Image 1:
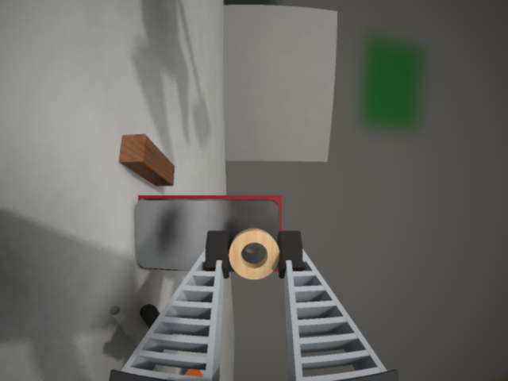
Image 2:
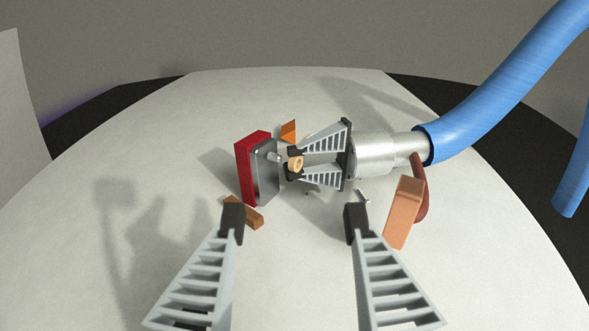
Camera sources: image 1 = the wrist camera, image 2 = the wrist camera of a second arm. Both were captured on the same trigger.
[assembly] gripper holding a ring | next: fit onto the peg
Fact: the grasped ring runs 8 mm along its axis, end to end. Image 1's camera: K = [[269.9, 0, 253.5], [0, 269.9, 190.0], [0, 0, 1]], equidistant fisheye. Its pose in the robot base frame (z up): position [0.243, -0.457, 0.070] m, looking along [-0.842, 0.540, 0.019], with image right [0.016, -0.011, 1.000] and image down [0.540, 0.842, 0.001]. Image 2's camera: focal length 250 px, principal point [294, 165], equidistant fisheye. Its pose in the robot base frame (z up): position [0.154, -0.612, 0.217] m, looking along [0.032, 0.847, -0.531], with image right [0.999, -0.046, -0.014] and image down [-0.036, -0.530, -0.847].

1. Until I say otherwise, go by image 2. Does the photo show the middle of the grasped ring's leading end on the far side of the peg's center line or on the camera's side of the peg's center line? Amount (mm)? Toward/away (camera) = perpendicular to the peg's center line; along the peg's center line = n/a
0 mm

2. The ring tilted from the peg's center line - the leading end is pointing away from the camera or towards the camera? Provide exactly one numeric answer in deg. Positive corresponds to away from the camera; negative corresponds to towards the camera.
0.2
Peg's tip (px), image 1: [251, 244]
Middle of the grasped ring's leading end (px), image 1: [253, 251]
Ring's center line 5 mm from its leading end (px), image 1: [254, 254]
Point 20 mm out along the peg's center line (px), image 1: [252, 251]
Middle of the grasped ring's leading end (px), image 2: [292, 162]
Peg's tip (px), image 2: [281, 159]
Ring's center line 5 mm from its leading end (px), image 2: [296, 163]
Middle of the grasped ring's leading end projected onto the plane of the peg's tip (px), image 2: [281, 158]
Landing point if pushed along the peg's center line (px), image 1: [253, 245]

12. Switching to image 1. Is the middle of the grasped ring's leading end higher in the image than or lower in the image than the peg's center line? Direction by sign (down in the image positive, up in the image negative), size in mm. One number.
1

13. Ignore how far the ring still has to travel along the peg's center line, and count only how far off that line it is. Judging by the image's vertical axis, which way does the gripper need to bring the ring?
Up
